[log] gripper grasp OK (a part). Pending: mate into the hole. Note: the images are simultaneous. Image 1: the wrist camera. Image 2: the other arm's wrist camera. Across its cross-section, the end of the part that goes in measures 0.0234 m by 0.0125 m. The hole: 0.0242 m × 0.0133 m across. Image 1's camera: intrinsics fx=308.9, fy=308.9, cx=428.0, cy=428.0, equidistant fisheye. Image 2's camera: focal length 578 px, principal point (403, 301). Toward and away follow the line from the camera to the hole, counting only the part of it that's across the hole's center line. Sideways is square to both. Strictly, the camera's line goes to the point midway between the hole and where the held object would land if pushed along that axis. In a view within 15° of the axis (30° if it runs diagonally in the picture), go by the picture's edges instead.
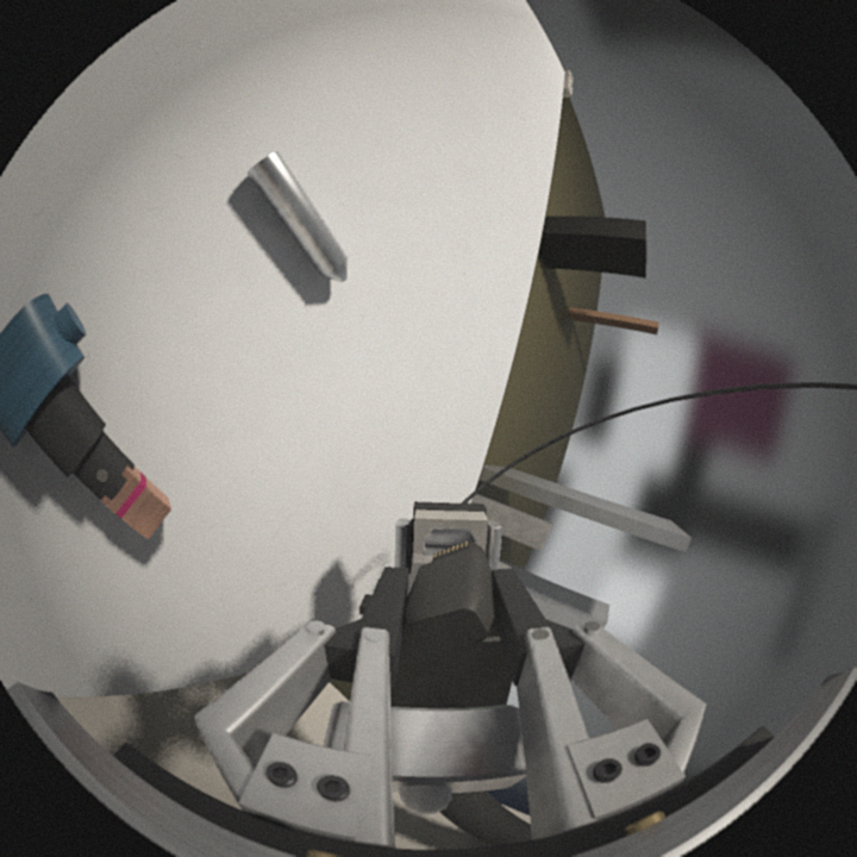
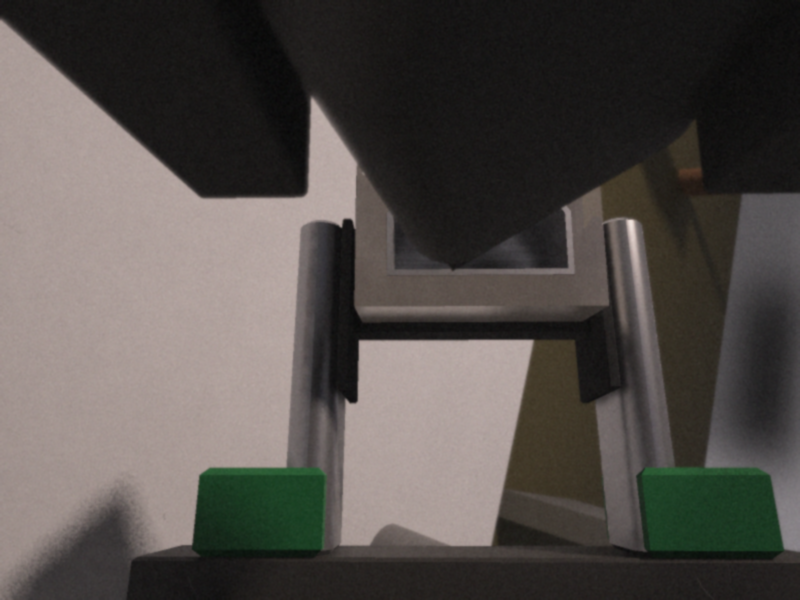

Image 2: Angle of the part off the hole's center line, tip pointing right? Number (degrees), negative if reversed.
7
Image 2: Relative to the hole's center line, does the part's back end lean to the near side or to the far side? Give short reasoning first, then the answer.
Tip at (516, 170)
20 mm back along its center line: (522, 79)
If it were straight, that would be at (561, 60)
The difference has a component of 27.5 px to the near side
At about 11.72 px/mm, that's 27.5 / 11.72 = 2.3 mm
Its back end leans asin(2.3 / 20) = 7° that way, so its tip points to the far side
Final answer: Near side
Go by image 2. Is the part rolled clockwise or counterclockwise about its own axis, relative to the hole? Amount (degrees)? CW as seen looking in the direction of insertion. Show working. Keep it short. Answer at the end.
Across its tip, its midline runs from (424, 224) to (610, 115)
Matched to the hole, that would run from (411, 177) to (627, 163)
So it's rolled about 29° counterclockwise
Final answer: 29° counterclockwise
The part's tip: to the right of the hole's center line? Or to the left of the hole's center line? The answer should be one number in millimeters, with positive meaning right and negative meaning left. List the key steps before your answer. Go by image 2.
Tip at (516, 170), hole at (478, 223)
Gap along the axis ≈ 17.4 mm
Pushed straight in, it lands at (495, 223)
Its miss has a component of 15.2 px right
Scale that way ≈ 7.16 px/mm
Offset = 15.2 / 7.16 = 2.1 mm
Final answer: 2.1
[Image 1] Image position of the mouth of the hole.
(450, 542)
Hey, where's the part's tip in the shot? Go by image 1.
(457, 558)
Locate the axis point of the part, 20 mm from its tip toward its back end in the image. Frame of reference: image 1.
(453, 584)
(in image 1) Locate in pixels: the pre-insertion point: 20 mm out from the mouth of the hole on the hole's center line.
(452, 561)
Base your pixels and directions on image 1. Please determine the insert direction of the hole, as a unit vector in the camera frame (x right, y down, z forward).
[0.01, -0.05, 1.00]
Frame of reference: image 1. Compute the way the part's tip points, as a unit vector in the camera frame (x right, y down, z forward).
[0.16, -0.11, 0.98]
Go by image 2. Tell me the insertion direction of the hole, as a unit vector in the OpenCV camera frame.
[0.02, 0.20, 0.98]
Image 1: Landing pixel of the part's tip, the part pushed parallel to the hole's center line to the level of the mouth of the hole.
(454, 542)
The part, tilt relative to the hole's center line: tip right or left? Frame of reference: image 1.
Right
